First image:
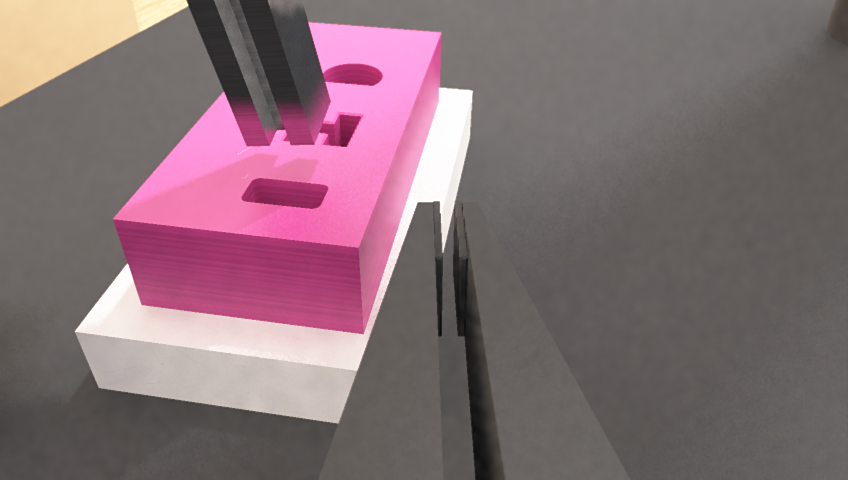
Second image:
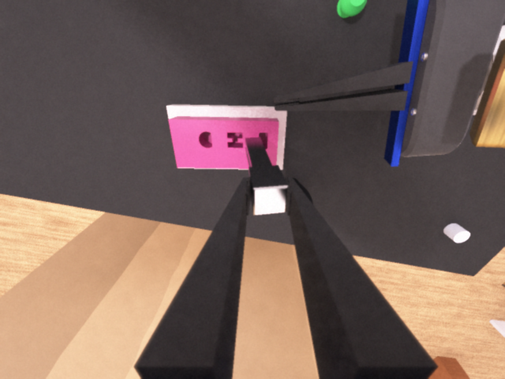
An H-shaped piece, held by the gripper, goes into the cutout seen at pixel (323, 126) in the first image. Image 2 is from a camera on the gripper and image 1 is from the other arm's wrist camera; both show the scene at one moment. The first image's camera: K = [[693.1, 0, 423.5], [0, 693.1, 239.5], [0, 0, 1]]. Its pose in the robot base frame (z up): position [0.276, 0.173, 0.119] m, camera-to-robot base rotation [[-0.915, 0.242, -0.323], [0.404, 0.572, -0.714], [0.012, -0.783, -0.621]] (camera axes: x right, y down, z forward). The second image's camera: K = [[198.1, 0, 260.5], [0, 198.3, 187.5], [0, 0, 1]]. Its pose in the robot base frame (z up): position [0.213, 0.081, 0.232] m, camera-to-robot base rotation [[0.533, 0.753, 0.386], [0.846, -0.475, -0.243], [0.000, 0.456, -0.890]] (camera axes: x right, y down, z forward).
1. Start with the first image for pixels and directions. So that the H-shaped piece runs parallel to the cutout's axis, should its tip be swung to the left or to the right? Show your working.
Tip at (289, 123)
20 mm back along its center line: (259, 35)
If it were straight, that would be at (278, 27)
The difference has a component of 19.4 px to the left
At about 5.55 px/mm, that's 19.4 / 5.55 = 3.5 mm
Its rear end leans asin(3.5 / 20) = 10° that way, so its tip points to the right
Final answer: left
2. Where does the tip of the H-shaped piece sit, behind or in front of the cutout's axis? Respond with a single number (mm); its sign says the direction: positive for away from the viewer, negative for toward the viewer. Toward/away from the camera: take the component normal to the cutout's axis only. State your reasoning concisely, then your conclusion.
The first image: tip at (289, 123), cutout at (323, 126)
The second image: tip at (252, 144), cutout at (235, 140)
Let g be the gap along the axis, d the offset away from the first image's camera, and s the offset to the right in the first image
s ≈ -7.0 mm
In the first image it looks 1.1 mm out along the axis: 0.88 g + 0.48 d + 0.01 s = 1.1
In the second image it looks 16.0 mm across the axis (right is positive): -0.68 d - 0.73 s = 16.0
Solving: g = 10.1 mm, d = -16.0 mm
Final answer: -16.0
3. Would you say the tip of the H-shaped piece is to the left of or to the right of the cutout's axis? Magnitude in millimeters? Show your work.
Tip at (289, 123), cutout at (323, 126)
Gap along the axis ≈ 10.2 mm
Pushed straight in, it lands at (295, 166)
Its miss has a component of 32.0 px to the left
Scale that way ≈ 4.57 px/mm
Offset = 32.0 / 4.57 = 7.0 mm
Final answer: 7.0 mm left
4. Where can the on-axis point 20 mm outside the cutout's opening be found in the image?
(315, 43)
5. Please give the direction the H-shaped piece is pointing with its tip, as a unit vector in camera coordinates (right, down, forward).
[0.14, 0.68, 0.71]
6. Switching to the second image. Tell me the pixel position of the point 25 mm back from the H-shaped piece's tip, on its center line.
(256, 156)
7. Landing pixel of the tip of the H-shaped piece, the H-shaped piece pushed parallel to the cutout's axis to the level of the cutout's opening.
(253, 142)
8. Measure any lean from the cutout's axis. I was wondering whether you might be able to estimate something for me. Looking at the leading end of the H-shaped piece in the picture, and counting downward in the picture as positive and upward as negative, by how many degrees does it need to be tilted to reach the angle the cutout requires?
+8°
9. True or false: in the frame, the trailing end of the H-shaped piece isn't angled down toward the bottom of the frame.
False
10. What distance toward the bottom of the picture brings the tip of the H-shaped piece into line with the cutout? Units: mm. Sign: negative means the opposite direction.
-1.5
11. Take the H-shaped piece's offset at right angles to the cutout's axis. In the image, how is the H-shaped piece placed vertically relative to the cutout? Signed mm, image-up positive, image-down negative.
-1.5 mm
